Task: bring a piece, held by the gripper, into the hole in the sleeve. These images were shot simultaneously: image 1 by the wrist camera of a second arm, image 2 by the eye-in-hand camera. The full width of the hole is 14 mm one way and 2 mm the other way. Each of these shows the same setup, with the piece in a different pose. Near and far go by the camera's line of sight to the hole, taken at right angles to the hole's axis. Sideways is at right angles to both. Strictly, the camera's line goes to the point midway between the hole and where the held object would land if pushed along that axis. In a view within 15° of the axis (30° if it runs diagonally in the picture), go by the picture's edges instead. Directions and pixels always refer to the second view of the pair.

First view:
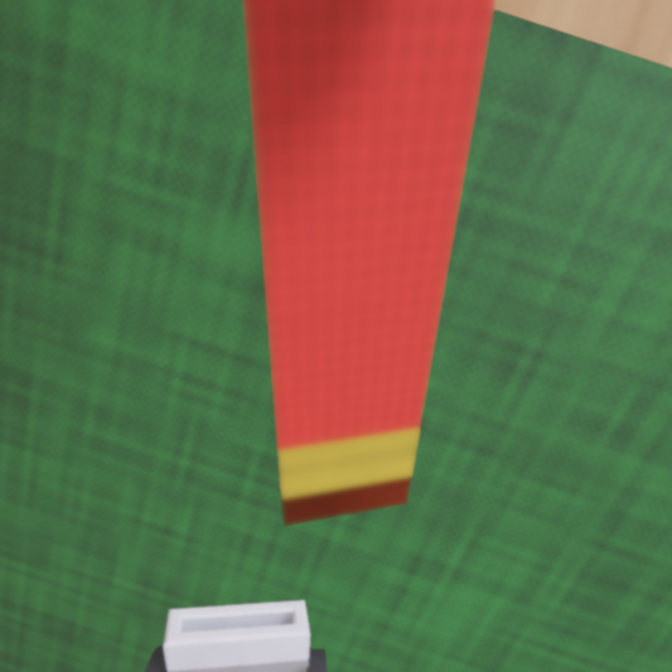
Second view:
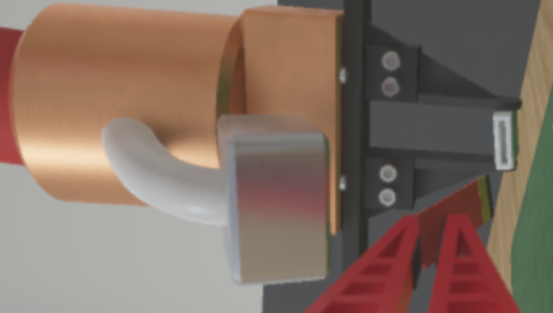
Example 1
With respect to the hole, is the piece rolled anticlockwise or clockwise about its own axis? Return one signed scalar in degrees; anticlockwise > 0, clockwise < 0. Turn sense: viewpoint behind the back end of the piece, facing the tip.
5

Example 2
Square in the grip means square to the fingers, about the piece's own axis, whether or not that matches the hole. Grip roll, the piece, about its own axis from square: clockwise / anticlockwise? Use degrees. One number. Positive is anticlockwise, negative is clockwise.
7

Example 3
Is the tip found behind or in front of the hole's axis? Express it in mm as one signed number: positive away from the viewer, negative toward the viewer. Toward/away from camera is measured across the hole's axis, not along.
11.8
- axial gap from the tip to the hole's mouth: 18.4 mm

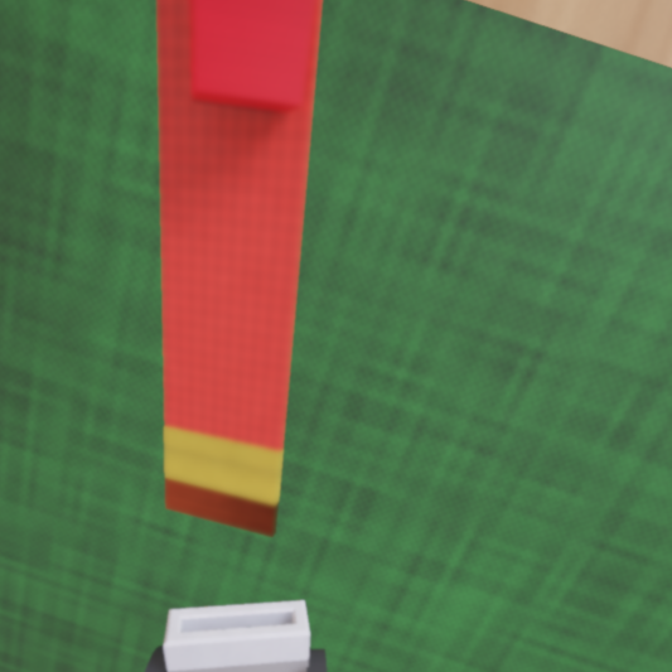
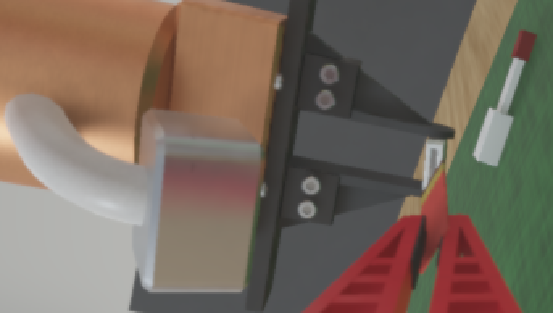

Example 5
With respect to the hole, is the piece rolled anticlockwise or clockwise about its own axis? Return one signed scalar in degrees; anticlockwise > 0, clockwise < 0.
-25

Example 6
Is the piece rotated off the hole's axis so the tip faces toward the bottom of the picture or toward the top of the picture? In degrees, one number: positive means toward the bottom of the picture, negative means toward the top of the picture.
-5

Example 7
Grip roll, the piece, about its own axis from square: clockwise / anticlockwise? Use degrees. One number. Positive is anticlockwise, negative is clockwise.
-32

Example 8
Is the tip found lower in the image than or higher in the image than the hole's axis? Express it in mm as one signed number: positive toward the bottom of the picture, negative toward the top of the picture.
-1.4
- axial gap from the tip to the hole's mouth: 15.0 mm

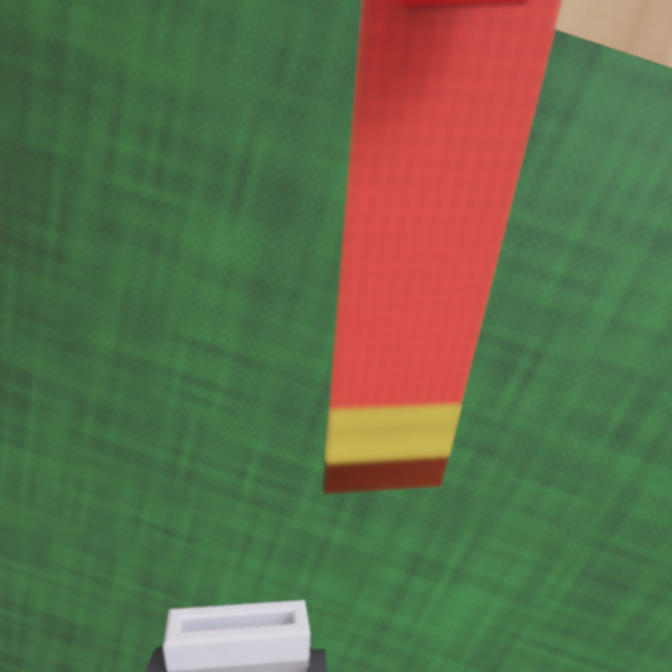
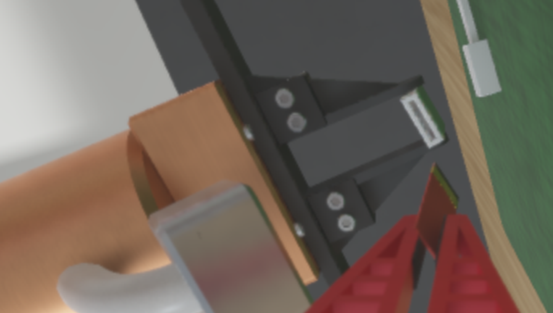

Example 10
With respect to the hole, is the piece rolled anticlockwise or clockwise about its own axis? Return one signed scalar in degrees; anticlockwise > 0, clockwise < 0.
2

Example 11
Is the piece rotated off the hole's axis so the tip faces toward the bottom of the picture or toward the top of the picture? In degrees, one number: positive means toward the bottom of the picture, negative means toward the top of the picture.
-2

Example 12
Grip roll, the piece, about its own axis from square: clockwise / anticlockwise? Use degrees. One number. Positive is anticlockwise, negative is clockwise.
30

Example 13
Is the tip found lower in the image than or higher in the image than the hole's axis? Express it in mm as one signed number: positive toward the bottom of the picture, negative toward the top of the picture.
14.4
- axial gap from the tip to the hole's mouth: 19.6 mm

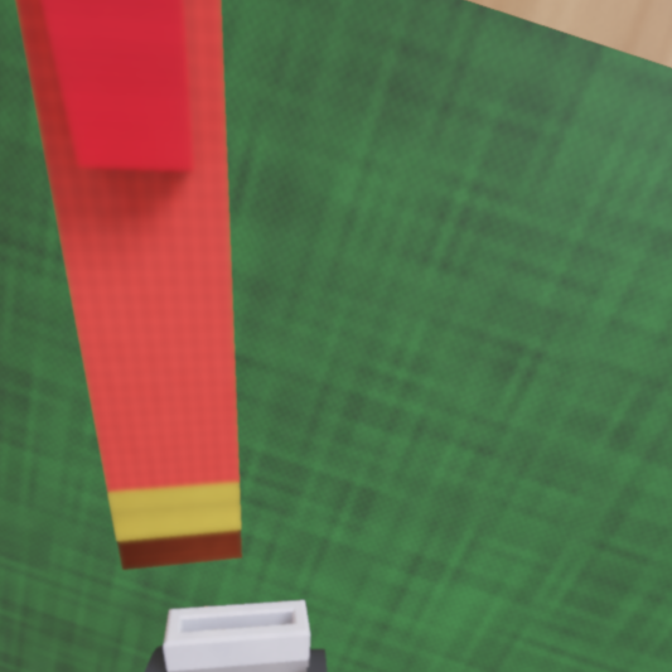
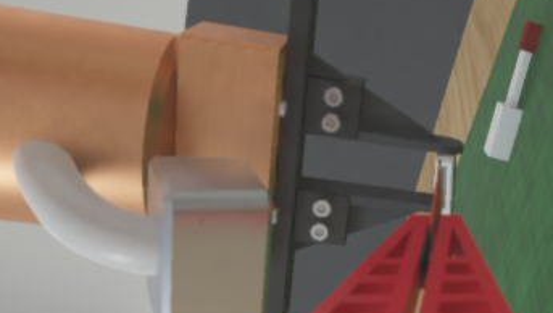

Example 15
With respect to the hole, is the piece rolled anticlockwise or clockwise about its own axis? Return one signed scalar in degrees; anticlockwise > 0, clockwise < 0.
4

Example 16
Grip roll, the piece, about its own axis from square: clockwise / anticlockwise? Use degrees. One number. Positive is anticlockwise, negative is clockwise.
0

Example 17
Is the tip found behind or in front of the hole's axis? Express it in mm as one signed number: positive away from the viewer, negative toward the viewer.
-5.6
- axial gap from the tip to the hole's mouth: 10.4 mm

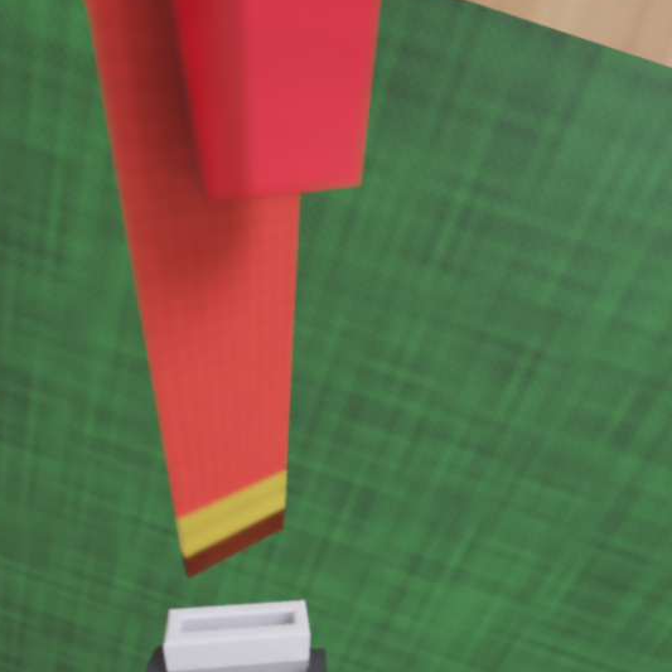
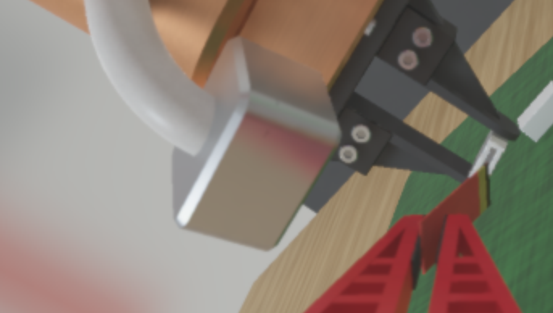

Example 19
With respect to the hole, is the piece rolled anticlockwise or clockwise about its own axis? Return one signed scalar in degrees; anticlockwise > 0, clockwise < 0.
30

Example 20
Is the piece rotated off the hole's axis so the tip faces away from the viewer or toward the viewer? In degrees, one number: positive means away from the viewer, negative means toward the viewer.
2

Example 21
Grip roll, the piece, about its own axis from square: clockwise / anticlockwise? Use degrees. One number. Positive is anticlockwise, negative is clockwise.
1

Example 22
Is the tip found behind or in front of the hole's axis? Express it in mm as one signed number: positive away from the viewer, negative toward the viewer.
0.6
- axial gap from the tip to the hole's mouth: 9.3 mm

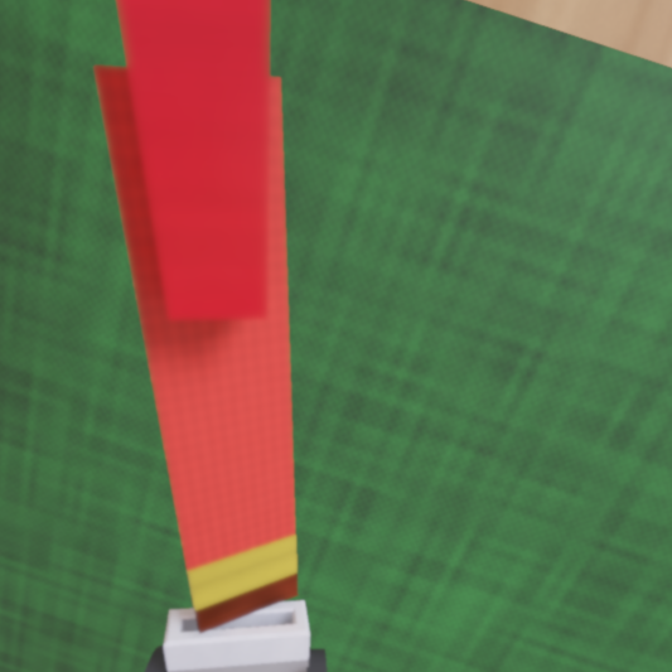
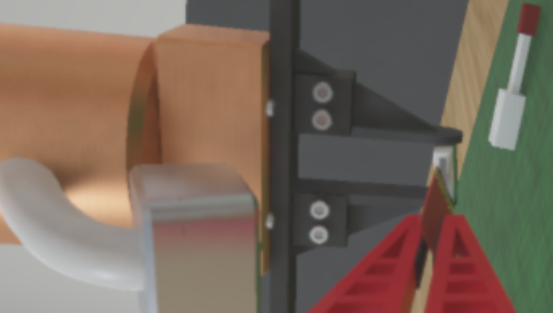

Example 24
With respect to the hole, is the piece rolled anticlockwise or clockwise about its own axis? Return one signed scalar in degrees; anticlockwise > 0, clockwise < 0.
20

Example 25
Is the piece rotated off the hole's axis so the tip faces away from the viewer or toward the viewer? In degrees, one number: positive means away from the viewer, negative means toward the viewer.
3

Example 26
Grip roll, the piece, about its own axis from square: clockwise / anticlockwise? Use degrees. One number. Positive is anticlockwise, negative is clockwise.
20

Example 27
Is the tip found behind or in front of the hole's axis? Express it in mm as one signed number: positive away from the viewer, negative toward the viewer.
1.3
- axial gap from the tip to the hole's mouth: 1.0 mm
